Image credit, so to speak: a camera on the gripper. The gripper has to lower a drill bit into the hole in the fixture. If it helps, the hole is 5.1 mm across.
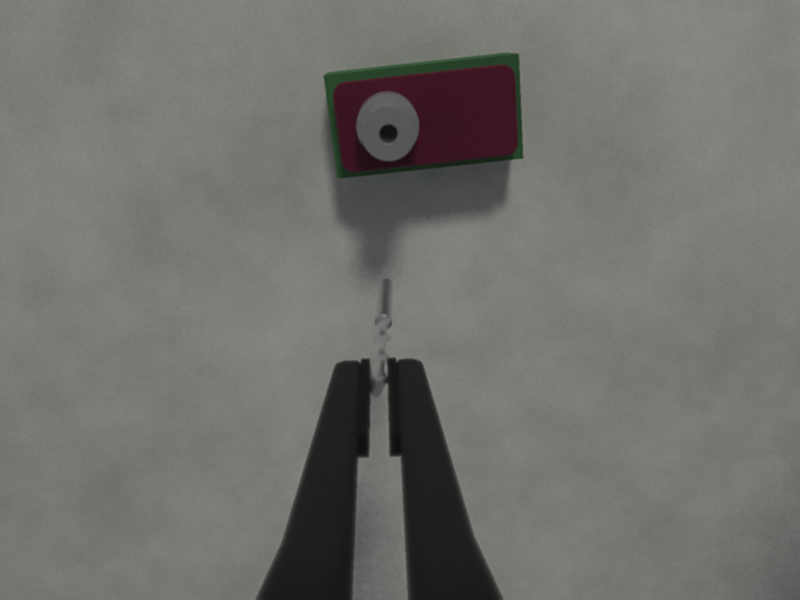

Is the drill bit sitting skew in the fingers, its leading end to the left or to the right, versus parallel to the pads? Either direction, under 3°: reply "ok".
ok
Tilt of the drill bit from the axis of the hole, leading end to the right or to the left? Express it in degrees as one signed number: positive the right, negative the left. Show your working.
Leading end at (386, 285)
50 mm back along its center line: (380, 357)
If it were straight, that would be at (388, 357)
The difference has a component of 7.8 px to the left
At about 4.39 px/mm, that's 7.8 / 4.39 = 1.8 mm
Its back end leans asin(1.8 / 50) = 2° that way, so its leading end points to the right
=> +2
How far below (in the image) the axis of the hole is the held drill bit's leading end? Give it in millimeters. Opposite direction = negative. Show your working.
Leading end at (386, 285), hole at (388, 134)
Gap along the axis ≈ 3.0 mm
Pushed straight in, it lands at (386, 281)
Its miss has a component of 147.5 px toward the bottom of the picture
Scale that way ≈ 3.41 px/mm
Offset = 147.5 / 3.41 = 43.3 mm
=> +43.3
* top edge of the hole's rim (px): (388, 124)
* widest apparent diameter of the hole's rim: 19 px
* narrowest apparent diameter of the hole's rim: 18 px
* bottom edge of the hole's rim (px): (388, 143)
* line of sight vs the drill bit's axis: 19°
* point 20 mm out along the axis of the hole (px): (389, 144)
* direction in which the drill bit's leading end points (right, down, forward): [0.01, -0.35, 0.94]
